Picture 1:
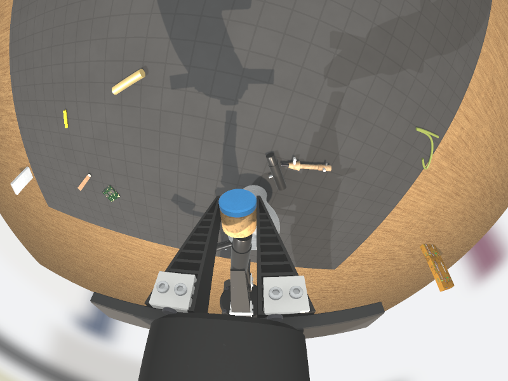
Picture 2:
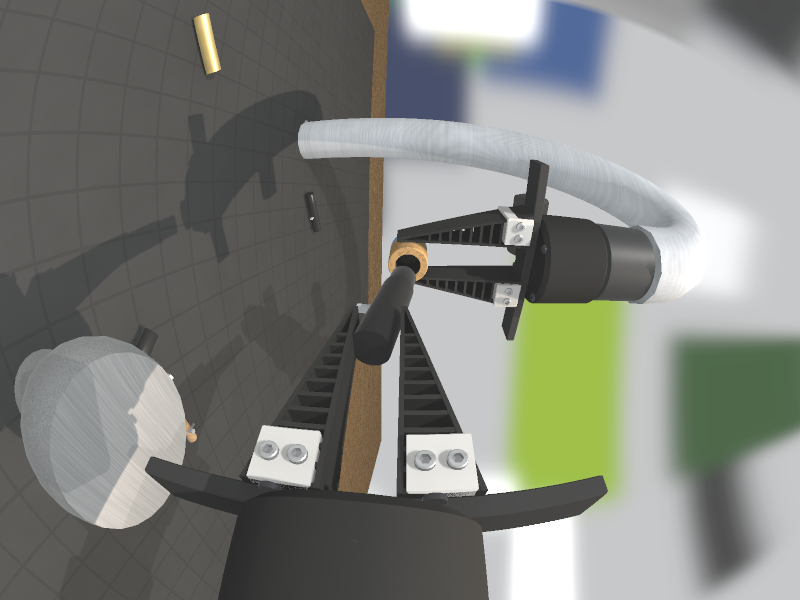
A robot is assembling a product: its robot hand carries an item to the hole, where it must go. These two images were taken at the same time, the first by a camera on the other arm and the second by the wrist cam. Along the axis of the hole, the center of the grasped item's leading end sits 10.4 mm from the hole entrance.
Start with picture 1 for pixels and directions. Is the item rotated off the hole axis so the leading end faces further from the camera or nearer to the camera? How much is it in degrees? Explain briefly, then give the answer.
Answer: Leading end at [243, 233]
50 mm back along its center line: [239, 262]
If it were straight, that would be at [245, 269]
The difference has a component of 6.8 px further from the camera
At about 0.87 px/mm, that's 6.8 / 0.87 = 7.8 mm
Its back end leans asin(7.8 / 50) = 9° that way, so its leading end points nearer to the camera
Answer: Nearer, 9°

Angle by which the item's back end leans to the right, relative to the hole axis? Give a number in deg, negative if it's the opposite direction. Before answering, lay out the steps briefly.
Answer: Leading end at [243, 233]
50 mm back along its center line: [239, 262]
If it were straight, that would be at [245, 269]
The difference has a component of 5.2 px to the left
At about 1.07 px/mm, that's 5.2 / 1.07 = 4.9 mm
Its back end leans asin(4.9 / 50) = 6° that way, so its leading end points to the right
Answer: -6
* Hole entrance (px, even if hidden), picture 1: [239, 225]
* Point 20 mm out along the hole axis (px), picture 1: [240, 243]
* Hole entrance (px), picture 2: [407, 265]
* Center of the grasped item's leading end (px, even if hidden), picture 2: [403, 277]
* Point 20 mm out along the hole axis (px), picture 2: [406, 282]
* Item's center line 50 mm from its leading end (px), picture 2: [382, 321]
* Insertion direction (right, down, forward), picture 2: [0.05, -0.56, 0.83]
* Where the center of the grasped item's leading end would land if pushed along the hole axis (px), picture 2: [404, 268]
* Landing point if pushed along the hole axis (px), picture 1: [242, 223]

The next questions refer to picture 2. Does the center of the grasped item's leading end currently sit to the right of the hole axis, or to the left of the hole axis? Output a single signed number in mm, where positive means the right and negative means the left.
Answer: -2.0

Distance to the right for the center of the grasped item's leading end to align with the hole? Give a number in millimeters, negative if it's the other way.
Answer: 2.0
